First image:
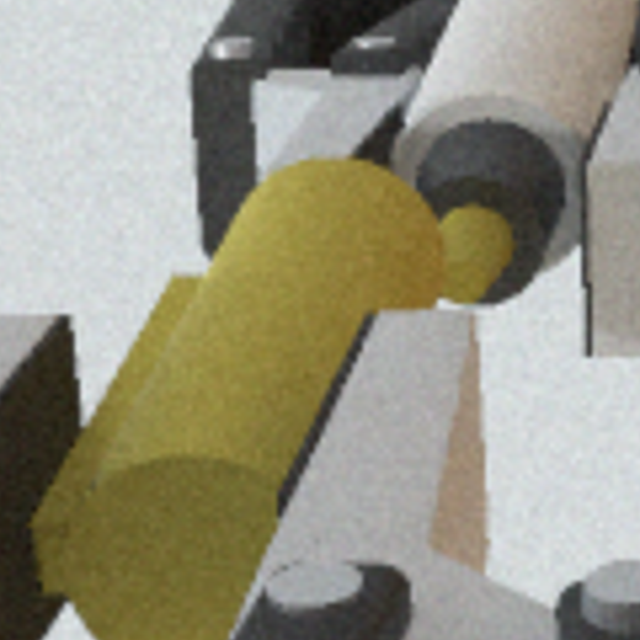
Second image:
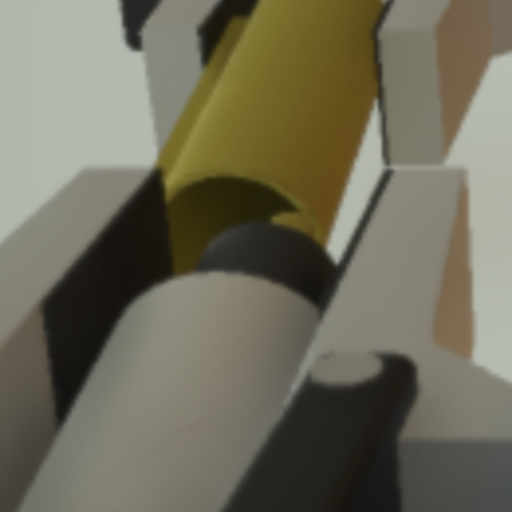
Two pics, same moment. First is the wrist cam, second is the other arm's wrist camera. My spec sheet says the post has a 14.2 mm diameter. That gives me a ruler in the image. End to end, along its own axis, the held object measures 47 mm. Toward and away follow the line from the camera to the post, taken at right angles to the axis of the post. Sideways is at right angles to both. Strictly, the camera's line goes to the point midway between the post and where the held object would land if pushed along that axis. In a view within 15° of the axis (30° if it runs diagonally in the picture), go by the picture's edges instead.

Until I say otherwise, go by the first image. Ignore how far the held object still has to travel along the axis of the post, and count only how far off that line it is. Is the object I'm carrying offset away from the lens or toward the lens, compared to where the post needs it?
It's offset toward the lens.

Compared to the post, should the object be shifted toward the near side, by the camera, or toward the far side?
Toward the far side, 2.9 mm.

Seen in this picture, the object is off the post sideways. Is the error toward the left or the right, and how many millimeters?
Toward the left, 10.2 mm

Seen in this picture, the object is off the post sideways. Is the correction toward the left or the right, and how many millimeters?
Toward the right, 10.2 mm

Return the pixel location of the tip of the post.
[461, 282]

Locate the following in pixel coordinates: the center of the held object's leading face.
[340, 253]

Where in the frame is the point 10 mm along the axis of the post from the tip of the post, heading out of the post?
[445, 332]

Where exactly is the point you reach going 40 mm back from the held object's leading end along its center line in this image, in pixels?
[228, 514]

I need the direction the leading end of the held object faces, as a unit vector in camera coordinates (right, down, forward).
[0.00, -0.40, 0.92]

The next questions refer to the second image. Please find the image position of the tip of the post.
[292, 231]

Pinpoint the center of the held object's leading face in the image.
[236, 241]

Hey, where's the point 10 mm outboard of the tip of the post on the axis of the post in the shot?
[313, 178]

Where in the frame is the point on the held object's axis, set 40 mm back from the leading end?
[314, 56]

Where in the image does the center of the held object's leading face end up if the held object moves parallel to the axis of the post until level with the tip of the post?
[213, 290]

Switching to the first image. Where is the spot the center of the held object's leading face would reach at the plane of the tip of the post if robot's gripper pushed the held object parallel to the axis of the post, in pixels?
[359, 211]
